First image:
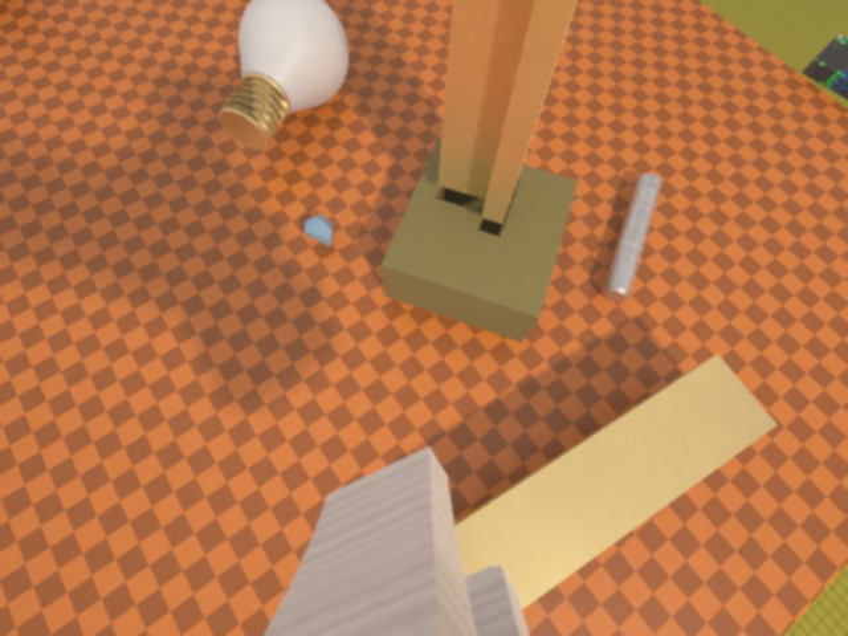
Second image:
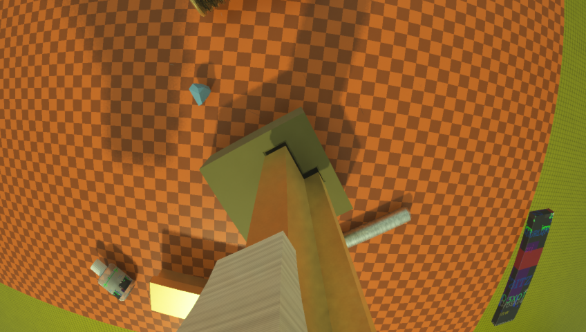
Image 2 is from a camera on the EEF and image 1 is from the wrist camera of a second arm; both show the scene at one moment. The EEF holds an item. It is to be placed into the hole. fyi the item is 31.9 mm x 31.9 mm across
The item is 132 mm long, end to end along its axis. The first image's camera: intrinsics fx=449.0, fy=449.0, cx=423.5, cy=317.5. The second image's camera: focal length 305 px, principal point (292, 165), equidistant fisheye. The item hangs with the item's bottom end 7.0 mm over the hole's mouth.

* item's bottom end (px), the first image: (477, 185)
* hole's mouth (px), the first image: (474, 195)
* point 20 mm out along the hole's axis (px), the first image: (481, 165)
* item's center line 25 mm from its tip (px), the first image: (485, 144)
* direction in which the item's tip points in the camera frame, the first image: [-0.02, 0.37, 0.93]
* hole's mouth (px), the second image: (287, 170)
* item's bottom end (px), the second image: (288, 174)
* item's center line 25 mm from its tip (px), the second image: (289, 190)
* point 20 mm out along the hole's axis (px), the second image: (288, 181)
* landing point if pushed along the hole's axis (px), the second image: (288, 170)
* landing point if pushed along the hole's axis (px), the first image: (475, 195)

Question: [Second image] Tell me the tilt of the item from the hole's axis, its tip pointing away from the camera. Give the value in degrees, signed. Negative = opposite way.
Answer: 0

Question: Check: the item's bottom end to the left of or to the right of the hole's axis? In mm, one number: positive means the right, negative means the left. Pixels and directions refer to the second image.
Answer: 0.1
